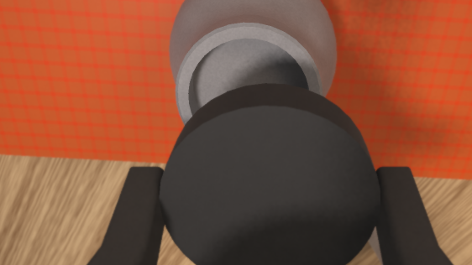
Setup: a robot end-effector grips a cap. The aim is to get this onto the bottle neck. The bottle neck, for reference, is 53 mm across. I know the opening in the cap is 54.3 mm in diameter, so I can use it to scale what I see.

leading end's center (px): [270, 179]
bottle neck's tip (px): [249, 100]
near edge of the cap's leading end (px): [277, 83]
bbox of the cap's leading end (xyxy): [171, 83, 370, 255]
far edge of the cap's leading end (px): [265, 255]
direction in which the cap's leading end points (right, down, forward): [0.02, -0.56, 0.83]
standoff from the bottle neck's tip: 39.6 mm
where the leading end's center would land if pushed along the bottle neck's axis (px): [270, 123]
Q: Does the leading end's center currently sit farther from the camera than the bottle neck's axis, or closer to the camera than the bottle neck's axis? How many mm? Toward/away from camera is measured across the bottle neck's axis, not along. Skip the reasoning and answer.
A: farther, 8.5 mm
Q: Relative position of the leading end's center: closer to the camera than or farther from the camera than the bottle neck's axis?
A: farther
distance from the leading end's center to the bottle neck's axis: 11.8 mm
